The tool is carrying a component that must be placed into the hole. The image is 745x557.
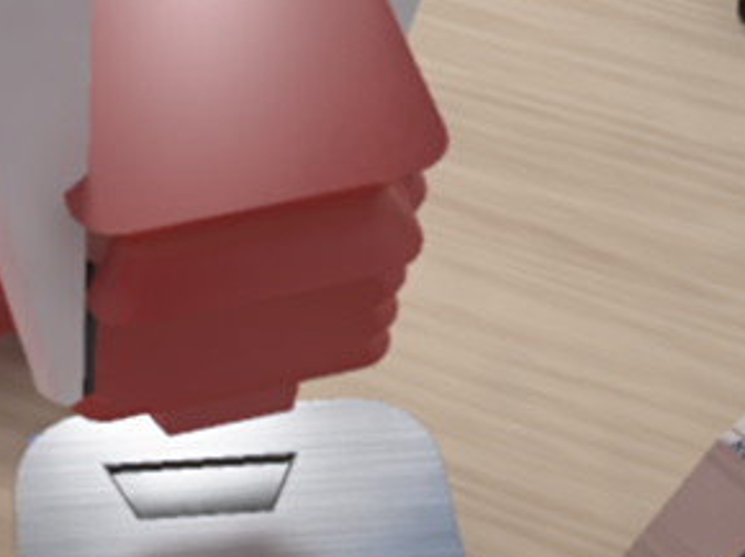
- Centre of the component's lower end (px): (224, 406)
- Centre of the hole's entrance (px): (202, 486)
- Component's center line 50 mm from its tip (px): (225, 214)
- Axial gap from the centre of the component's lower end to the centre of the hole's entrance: 28 mm
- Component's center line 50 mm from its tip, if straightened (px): (240, 200)
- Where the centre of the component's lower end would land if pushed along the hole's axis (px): (218, 487)
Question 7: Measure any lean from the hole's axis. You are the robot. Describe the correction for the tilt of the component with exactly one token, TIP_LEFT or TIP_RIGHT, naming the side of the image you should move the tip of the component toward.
TIP_LEFT
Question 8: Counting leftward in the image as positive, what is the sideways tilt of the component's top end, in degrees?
2°
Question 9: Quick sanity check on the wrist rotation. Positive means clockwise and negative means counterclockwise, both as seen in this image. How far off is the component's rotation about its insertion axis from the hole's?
-8°
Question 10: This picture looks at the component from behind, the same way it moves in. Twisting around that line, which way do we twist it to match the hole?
Clockwise.
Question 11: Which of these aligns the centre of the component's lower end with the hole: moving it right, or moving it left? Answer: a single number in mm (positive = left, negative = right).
3
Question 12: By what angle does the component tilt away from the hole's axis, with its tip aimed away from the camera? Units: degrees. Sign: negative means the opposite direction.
3
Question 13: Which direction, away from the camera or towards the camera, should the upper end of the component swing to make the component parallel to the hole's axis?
Away
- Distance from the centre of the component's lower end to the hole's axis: 3 mm
